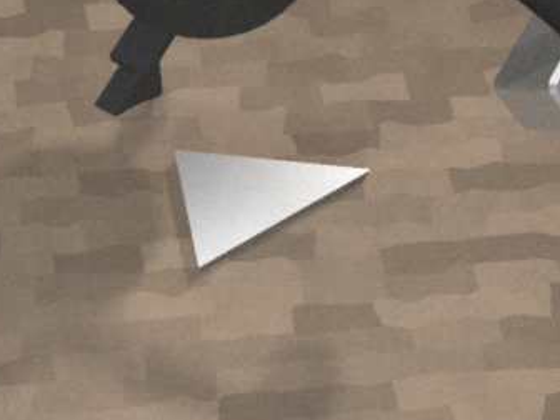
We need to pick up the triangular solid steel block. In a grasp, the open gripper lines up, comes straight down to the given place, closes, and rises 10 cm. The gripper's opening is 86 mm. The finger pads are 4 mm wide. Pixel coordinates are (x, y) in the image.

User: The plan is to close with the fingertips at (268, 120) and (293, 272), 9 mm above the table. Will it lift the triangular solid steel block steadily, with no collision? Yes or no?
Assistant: Yes
